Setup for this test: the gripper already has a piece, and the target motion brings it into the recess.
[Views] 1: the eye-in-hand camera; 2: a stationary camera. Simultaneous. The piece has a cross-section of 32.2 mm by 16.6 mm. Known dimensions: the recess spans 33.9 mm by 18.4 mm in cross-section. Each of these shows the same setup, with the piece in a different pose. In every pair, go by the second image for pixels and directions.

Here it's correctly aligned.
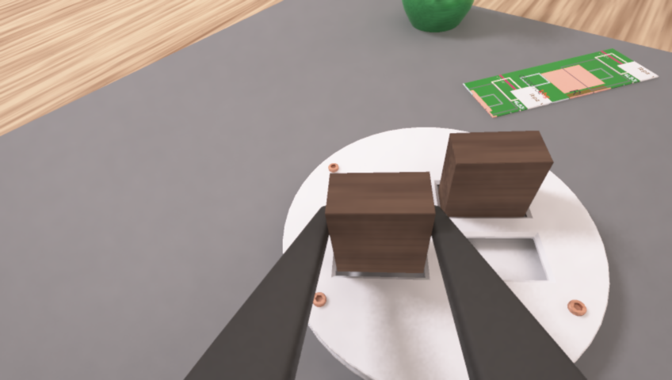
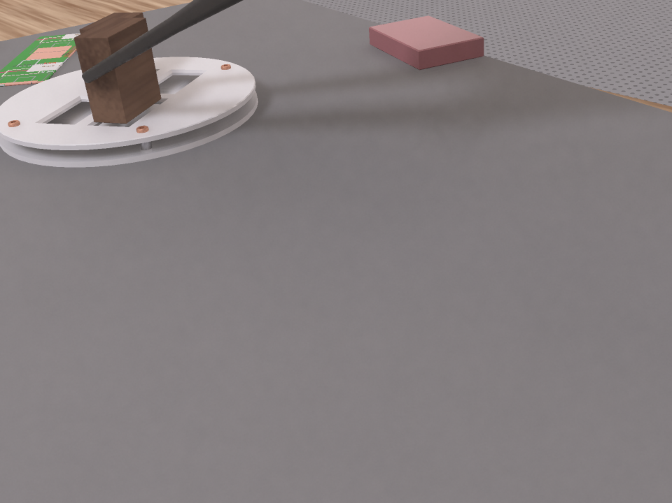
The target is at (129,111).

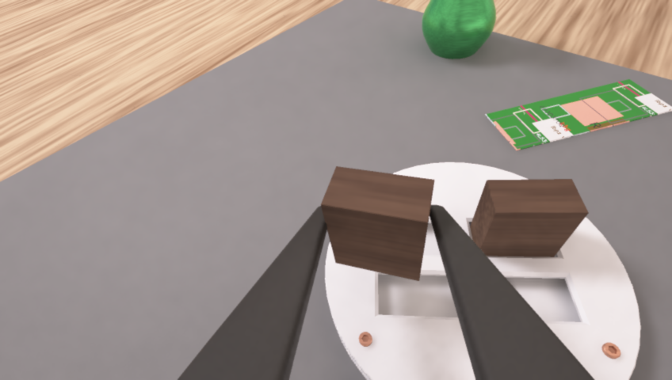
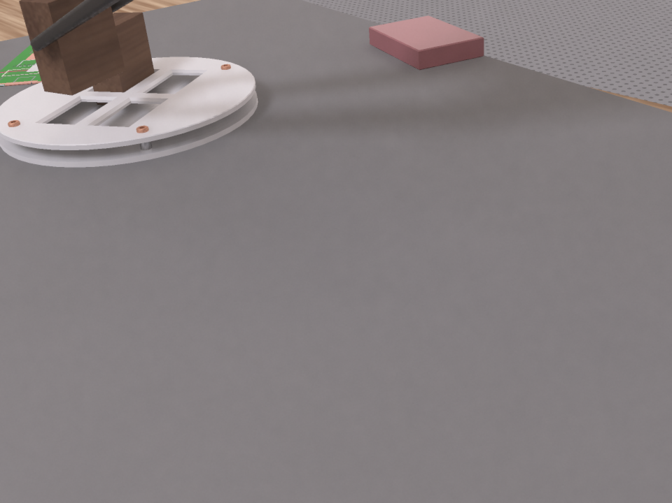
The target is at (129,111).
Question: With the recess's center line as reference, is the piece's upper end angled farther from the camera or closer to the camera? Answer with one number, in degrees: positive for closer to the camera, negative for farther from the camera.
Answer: 1

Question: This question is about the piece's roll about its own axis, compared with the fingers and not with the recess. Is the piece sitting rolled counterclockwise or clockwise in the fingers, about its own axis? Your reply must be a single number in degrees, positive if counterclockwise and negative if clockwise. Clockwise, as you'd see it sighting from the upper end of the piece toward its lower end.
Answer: -13

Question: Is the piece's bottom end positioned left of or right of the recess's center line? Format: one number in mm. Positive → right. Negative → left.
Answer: -15.3

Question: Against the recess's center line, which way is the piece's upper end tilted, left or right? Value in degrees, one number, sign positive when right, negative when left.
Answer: -1

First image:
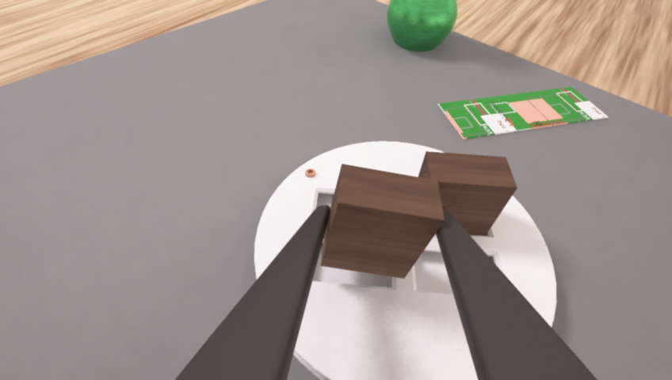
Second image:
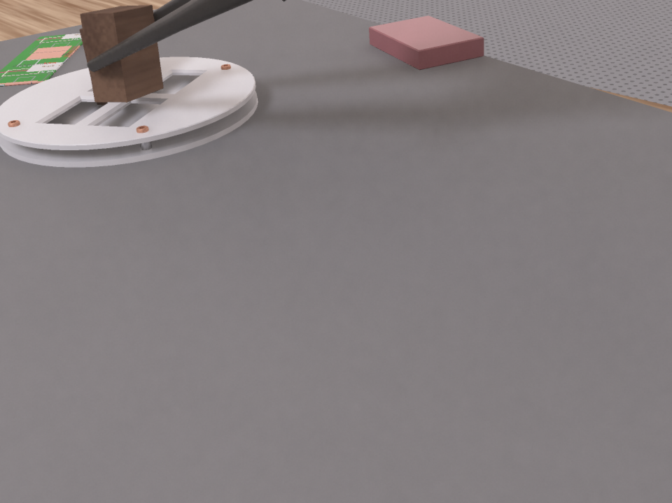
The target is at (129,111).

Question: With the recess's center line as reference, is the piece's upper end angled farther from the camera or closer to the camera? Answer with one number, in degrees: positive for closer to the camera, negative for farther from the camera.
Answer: -7

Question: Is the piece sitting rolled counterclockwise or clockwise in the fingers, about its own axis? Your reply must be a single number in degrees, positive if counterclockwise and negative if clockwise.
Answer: 0

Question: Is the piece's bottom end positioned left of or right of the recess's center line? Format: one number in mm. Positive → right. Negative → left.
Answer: 2.1

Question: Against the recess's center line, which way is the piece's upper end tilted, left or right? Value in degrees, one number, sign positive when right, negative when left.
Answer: 3

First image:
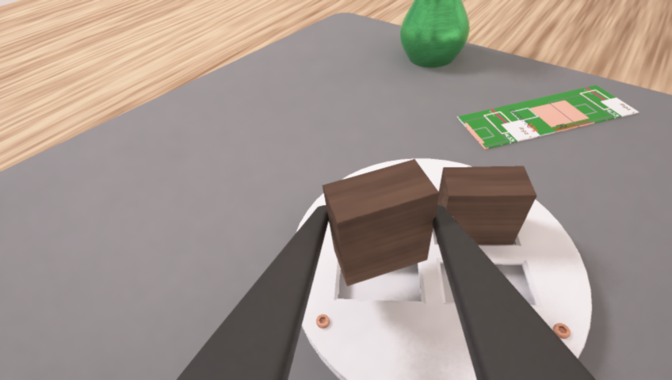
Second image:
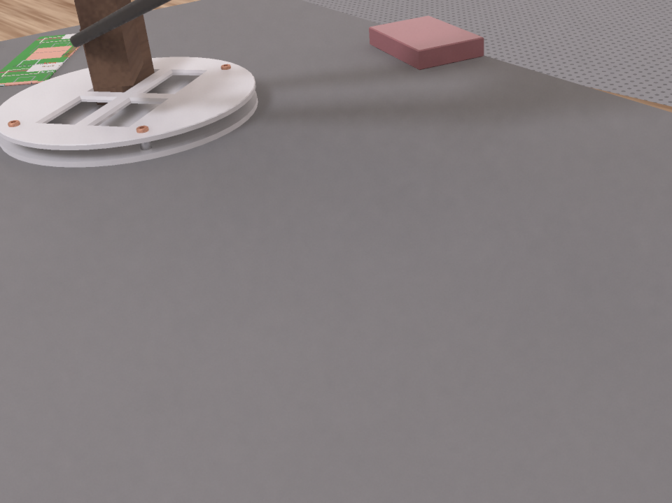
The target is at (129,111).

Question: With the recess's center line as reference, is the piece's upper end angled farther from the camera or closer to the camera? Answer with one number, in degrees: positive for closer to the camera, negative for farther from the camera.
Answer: 0

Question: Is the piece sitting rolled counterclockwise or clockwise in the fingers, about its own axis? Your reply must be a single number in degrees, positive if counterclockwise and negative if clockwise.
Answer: 21

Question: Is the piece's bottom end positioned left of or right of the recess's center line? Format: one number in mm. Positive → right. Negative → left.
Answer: -0.5

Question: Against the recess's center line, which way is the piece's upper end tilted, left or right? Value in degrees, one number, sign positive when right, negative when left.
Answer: 0
